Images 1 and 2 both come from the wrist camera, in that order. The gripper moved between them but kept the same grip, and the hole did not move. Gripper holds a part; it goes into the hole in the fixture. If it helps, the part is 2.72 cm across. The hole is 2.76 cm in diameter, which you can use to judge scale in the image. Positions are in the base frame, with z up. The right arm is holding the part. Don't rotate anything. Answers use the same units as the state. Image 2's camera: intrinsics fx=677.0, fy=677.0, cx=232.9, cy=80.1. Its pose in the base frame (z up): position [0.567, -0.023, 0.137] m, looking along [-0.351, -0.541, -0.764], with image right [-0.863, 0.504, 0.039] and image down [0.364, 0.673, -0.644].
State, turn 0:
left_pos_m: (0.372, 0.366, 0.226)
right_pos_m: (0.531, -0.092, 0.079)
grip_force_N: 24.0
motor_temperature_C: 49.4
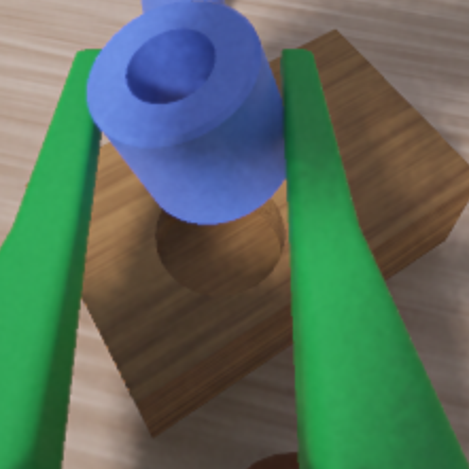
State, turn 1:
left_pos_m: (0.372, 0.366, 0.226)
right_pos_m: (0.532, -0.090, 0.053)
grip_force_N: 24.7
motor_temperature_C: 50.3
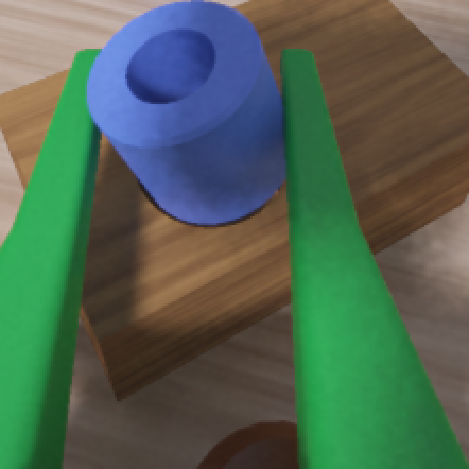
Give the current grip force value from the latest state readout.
24.7 N
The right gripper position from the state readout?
(0.532, -0.090, 0.053)
